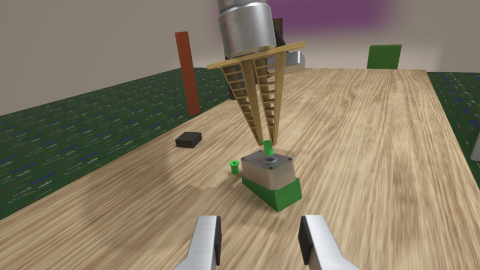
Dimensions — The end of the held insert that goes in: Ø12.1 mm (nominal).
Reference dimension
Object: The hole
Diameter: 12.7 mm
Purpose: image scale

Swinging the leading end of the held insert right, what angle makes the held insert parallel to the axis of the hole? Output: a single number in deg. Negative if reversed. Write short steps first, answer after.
Leading end at [269, 154]
10 mm back along its center line: [268, 147]
If it were straight, that would be at [268, 147]
The difference has a component of 0.2 px right
At about 0.73 px/mm, that's 0.2 / 0.73 = 0.3 mm
Its back end leans asin(0.3 / 10) = 2° that way, so its leading end points left
Final answer: +2
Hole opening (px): [270, 159]
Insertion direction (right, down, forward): [0.20, 0.95, 0.24]
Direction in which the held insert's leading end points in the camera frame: [0.17, 0.97, 0.20]
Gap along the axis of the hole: 6.5 mm
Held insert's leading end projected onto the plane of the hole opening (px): [270, 158]
